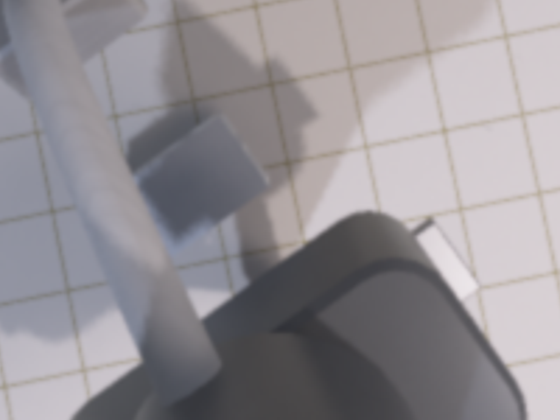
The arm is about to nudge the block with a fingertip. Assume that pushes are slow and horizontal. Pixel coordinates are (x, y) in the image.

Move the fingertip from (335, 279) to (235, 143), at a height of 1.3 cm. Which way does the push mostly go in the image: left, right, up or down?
up

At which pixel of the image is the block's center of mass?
(193, 183)

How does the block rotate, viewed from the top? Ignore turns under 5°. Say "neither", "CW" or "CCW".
CCW
